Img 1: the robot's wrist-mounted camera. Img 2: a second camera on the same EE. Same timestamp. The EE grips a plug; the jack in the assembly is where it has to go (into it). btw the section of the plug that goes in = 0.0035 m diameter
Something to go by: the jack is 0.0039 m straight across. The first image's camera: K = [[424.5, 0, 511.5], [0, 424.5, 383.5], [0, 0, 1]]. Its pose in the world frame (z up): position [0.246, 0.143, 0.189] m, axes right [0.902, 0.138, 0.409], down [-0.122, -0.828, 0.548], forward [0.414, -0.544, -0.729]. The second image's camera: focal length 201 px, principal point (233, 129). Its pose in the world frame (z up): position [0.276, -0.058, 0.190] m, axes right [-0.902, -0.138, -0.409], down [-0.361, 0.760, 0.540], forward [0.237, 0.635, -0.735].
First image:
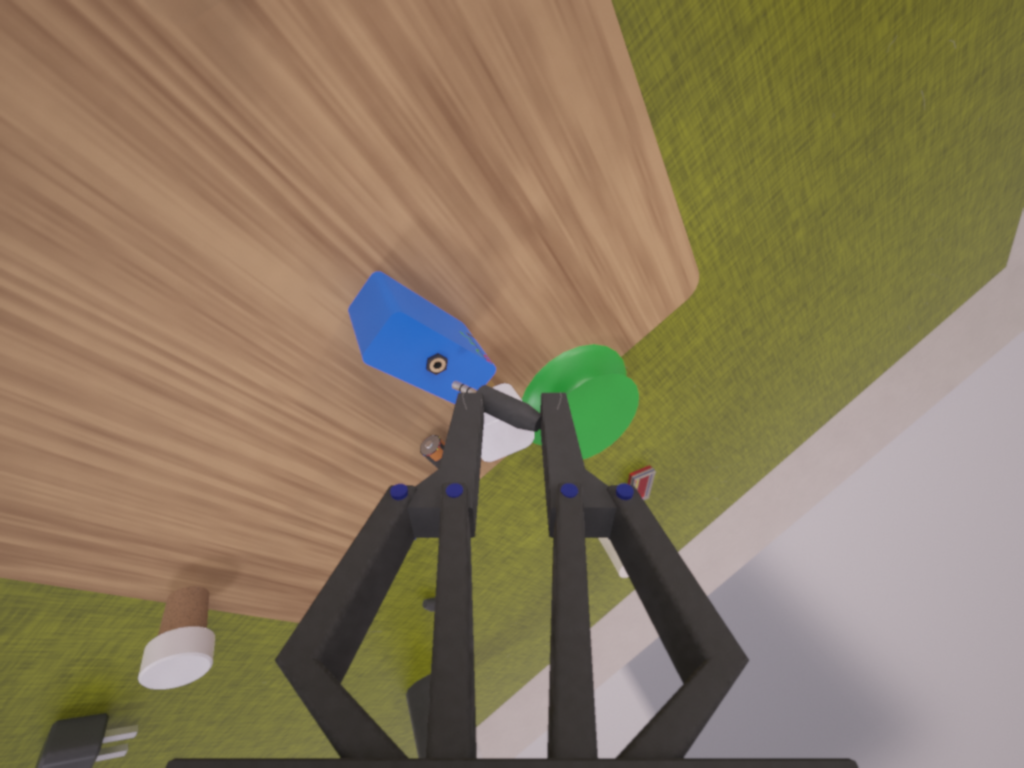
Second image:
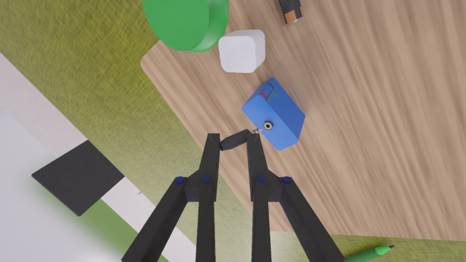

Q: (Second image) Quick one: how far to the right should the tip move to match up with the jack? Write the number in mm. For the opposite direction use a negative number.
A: 4.0
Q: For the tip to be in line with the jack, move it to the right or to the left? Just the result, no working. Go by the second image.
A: Right
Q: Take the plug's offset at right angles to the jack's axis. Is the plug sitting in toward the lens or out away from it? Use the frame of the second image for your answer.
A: in
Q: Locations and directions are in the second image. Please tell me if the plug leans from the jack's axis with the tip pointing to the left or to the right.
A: Right
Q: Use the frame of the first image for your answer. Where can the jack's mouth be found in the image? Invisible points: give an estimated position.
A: (437, 365)
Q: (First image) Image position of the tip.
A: (453, 384)
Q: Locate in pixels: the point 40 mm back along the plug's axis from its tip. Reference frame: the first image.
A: (537, 423)
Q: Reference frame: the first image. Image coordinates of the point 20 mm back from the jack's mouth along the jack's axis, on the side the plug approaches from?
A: (452, 392)
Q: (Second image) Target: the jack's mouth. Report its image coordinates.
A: (267, 126)
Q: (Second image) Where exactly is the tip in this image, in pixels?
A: (261, 128)
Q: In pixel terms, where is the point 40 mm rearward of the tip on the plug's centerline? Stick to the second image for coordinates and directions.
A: (221, 146)
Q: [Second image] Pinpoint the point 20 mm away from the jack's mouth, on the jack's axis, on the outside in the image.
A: (261, 139)
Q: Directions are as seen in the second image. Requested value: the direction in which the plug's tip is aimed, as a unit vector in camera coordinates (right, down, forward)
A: [0.82, -0.34, 0.47]
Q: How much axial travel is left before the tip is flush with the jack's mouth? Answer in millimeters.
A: 10.9 mm
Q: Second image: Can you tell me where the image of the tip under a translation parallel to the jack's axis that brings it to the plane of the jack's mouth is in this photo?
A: (264, 122)
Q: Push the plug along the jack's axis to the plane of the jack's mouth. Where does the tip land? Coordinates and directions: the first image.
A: (445, 369)
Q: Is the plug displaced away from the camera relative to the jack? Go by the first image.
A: Yes
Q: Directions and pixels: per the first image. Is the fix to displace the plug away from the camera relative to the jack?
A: No
